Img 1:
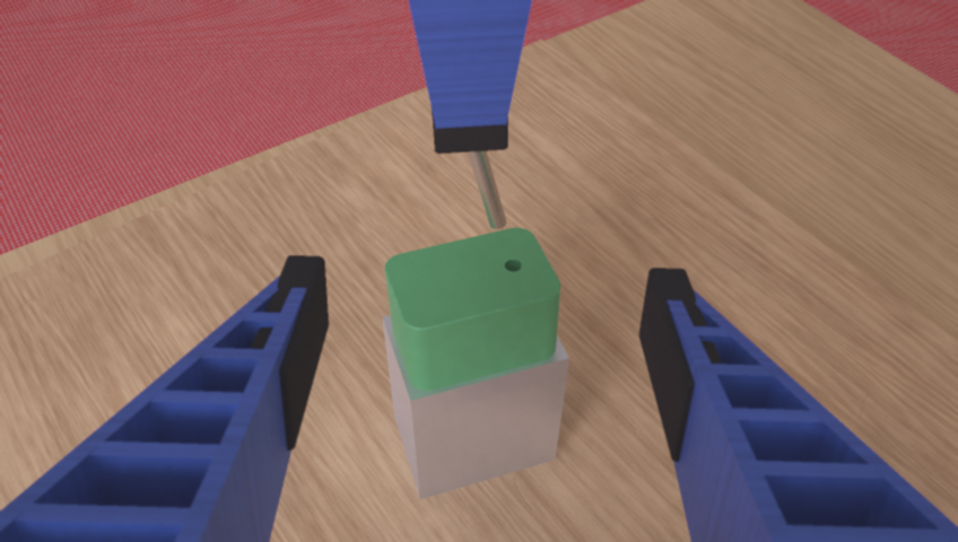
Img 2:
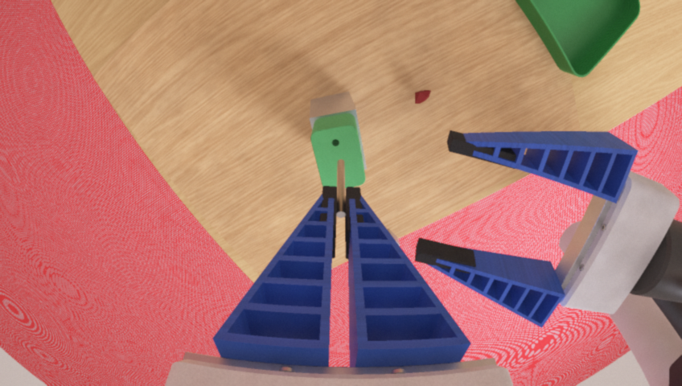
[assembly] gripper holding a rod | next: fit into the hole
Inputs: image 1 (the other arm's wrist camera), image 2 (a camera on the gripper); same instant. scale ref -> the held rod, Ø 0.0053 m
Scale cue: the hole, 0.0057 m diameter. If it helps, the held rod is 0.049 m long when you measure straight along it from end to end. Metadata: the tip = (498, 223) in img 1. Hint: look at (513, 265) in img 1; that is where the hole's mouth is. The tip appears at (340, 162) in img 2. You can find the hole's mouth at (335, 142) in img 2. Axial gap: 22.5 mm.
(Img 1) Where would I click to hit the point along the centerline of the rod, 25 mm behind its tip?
(479, 160)
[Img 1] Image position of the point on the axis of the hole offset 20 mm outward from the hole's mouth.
(514, 219)
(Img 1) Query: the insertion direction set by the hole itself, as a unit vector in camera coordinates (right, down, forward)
[0.01, 0.70, 0.71]
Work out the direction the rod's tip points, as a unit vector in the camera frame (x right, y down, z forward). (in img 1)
[0.22, 0.67, 0.71]
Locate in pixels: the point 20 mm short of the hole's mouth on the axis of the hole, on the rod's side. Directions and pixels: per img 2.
(335, 153)
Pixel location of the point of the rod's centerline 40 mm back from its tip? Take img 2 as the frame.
(340, 203)
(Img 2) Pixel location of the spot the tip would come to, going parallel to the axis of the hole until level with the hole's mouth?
(340, 149)
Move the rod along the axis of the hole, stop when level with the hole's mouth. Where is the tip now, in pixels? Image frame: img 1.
(498, 275)
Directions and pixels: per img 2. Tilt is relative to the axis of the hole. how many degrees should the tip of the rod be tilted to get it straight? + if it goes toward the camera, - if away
-12°
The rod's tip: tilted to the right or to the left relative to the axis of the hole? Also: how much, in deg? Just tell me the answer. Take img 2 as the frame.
0°
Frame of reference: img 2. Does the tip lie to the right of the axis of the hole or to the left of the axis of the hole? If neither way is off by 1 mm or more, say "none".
Right
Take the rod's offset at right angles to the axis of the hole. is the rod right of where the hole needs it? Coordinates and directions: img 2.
yes
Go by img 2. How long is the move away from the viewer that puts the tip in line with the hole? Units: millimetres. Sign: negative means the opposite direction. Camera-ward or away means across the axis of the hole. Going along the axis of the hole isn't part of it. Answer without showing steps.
-5.4
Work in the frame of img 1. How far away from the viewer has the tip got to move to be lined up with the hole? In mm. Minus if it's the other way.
+4.7
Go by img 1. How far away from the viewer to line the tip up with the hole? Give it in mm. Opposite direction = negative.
+4.7
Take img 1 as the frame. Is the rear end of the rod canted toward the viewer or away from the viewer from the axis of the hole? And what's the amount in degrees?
Toward, 2°
